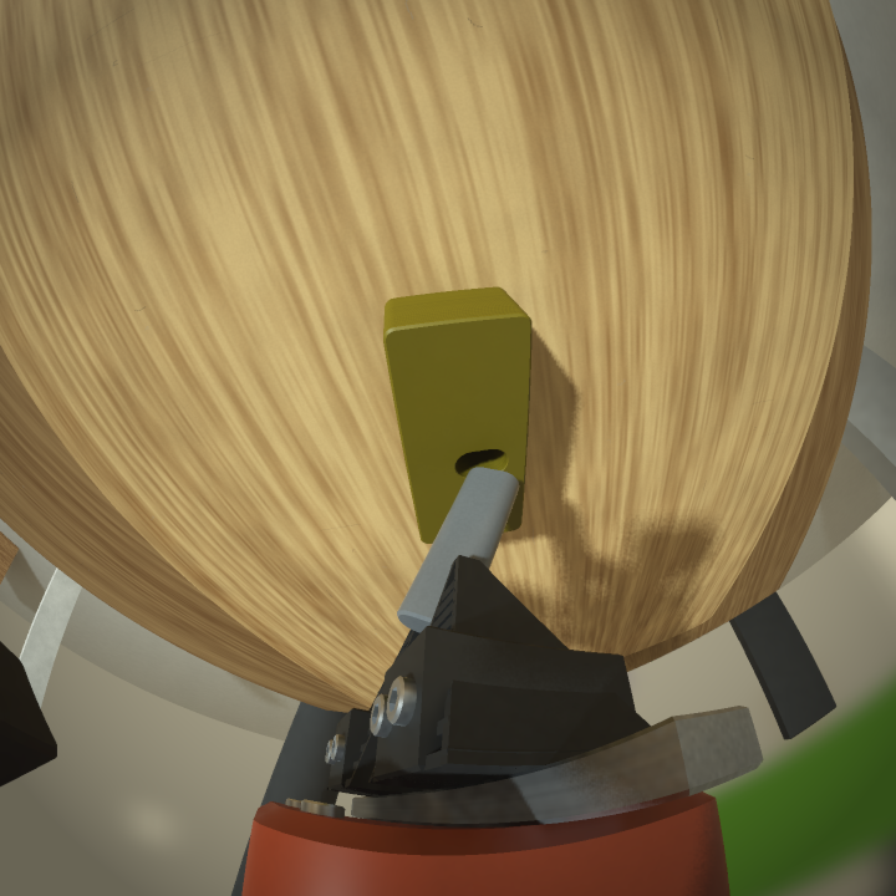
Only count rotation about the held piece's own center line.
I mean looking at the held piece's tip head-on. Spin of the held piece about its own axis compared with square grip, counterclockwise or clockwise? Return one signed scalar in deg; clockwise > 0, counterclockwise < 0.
26
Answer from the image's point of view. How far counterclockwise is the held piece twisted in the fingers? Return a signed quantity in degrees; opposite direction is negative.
26
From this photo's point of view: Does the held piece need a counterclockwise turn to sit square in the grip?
no
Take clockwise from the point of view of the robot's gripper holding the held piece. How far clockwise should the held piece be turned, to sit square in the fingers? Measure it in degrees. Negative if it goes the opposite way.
26
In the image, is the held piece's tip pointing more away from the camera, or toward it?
away
